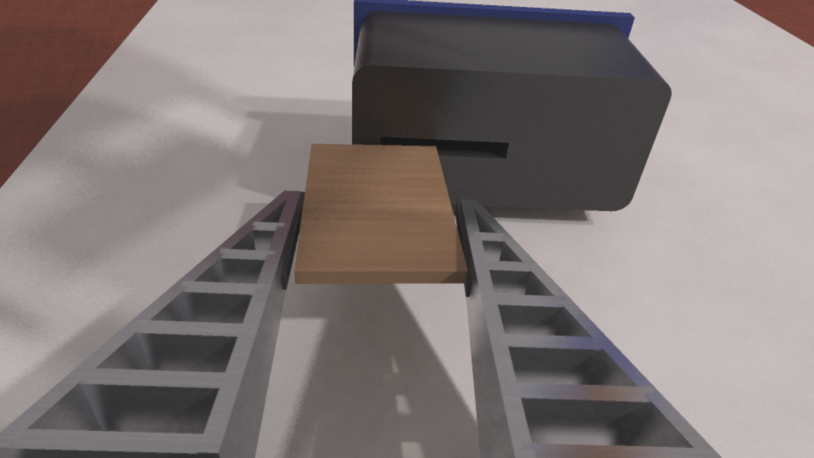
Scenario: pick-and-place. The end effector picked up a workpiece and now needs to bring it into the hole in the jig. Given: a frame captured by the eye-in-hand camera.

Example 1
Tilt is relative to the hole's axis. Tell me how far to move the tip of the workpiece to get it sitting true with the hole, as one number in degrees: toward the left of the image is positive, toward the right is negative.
-4.0°

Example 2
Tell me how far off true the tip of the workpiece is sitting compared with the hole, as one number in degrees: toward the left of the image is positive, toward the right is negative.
4.0°

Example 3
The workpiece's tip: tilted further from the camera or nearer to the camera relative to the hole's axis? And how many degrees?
3.0° further

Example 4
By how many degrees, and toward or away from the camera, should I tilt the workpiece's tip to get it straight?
3.0 degrees, toward the camera.

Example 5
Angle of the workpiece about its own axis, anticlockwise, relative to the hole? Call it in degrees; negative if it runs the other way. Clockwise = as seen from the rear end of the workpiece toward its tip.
-0.5

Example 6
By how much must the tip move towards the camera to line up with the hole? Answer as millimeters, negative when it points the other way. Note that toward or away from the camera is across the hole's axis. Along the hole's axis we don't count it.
-0.5

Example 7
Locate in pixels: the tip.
(374, 150)

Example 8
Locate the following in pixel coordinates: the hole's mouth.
(444, 147)

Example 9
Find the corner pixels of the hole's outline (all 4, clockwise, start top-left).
(380, 136), (509, 142), (506, 158), (379, 152)

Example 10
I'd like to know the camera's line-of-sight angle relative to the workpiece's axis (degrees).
27.7

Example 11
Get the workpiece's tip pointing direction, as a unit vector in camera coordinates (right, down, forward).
[-0.08, -0.58, 0.81]

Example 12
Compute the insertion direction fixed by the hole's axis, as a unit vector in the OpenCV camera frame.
[-0.01, -0.63, 0.78]

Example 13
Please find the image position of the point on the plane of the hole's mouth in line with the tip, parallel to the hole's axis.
(374, 148)

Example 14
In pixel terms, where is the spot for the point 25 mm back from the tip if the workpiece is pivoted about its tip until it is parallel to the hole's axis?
(370, 199)

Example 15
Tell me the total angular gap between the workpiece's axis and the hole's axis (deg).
5.0
